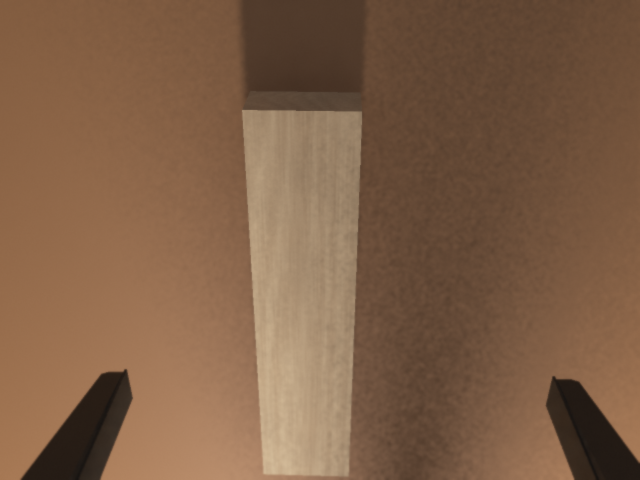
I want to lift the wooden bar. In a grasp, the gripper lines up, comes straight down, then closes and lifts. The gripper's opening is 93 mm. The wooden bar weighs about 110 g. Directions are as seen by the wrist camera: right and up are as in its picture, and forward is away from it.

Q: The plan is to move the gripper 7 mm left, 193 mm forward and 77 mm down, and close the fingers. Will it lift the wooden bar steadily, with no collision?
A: Yes

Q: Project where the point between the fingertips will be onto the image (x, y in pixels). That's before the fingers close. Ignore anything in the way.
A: [313, 448]
